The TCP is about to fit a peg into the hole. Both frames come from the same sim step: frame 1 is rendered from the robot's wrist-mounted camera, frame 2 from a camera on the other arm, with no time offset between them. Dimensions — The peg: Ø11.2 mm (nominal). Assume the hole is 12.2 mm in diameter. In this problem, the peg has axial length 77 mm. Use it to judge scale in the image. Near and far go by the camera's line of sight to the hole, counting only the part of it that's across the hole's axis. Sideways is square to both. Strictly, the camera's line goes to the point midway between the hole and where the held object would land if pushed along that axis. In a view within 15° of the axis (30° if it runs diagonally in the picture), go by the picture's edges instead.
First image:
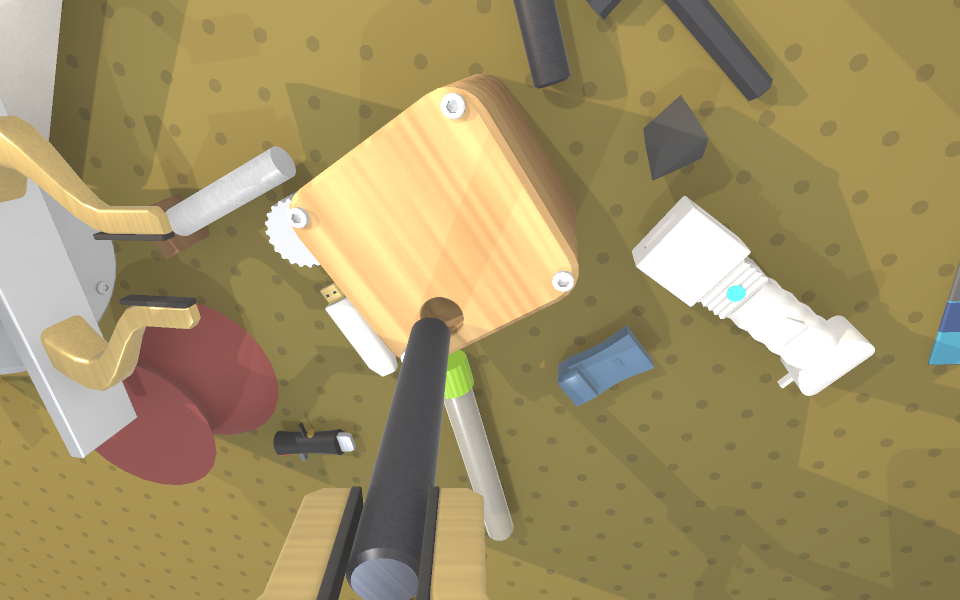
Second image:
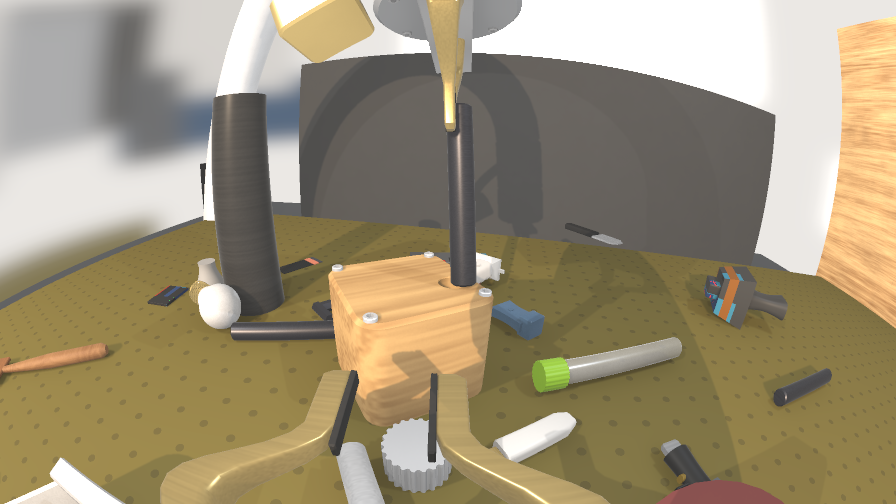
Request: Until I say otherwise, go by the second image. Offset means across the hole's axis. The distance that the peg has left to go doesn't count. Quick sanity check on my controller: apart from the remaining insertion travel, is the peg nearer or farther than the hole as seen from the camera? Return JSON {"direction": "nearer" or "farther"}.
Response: {"direction": "nearer"}
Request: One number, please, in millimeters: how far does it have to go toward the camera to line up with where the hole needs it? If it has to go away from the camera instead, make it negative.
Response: -3 mm
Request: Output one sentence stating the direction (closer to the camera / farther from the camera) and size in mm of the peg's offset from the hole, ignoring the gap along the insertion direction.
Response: The peg is 3 mm closer to the camera.
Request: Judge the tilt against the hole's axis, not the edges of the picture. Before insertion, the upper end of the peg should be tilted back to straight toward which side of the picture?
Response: Right
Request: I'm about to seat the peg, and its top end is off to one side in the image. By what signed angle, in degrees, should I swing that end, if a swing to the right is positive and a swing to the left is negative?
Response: 5°
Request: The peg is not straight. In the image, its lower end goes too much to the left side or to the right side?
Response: right
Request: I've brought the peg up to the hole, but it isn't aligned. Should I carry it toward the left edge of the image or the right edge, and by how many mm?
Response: The left edge, 5 mm
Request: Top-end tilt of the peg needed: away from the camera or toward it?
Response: The top end needs tilting 9° toward the camera.
